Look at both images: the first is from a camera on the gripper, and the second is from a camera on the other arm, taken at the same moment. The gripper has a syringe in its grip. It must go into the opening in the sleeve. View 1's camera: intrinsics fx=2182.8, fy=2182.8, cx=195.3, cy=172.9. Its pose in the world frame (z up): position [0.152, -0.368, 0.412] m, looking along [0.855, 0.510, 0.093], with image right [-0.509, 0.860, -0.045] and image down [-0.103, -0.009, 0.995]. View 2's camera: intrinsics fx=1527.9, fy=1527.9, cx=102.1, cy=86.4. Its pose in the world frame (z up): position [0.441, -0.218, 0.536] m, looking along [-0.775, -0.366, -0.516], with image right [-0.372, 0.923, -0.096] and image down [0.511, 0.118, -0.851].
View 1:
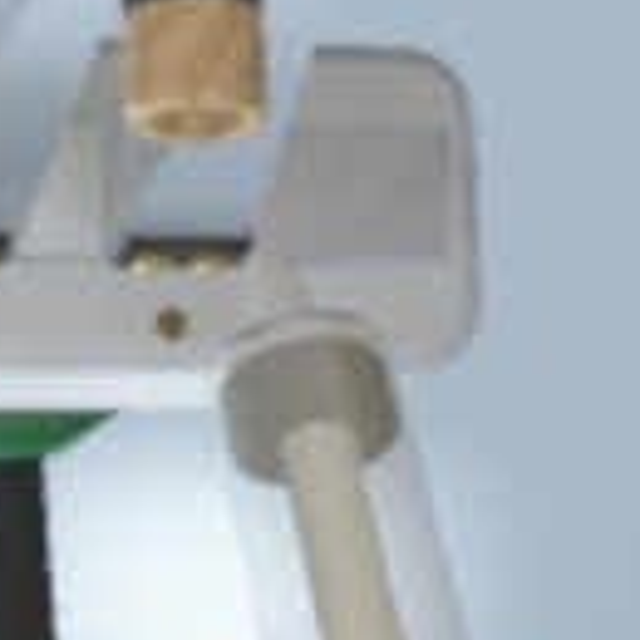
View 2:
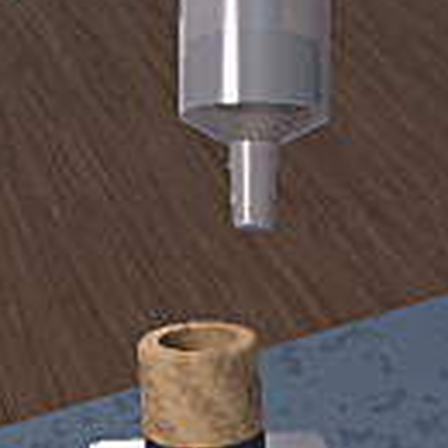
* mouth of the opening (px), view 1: (196, 122)
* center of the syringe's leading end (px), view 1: (272, 253)
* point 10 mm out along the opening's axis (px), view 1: (200, 227)
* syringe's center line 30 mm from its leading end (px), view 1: (340, 547)
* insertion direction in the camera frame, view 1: [-0.03, -0.95, 0.31]
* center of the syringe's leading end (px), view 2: (252, 227)
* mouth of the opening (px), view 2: (197, 338)
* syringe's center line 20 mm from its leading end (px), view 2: (253, 45)
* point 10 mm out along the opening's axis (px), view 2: (191, 248)
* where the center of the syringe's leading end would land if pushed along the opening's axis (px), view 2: (259, 336)
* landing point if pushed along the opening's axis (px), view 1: (266, 127)
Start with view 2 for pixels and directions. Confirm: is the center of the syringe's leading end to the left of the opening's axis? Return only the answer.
no
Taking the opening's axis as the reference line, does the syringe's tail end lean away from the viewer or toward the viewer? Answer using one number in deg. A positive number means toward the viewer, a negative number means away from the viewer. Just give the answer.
-20
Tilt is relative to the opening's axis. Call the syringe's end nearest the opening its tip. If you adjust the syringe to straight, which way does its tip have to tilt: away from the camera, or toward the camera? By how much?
Away from the camera, 20 degrees
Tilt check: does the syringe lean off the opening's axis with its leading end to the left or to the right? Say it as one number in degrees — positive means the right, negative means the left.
-4
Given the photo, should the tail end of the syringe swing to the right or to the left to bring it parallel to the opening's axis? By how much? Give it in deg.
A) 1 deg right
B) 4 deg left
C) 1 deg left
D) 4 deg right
B
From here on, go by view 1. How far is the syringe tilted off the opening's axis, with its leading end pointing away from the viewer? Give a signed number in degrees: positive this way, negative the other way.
19
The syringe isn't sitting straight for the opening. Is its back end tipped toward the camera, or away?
Toward
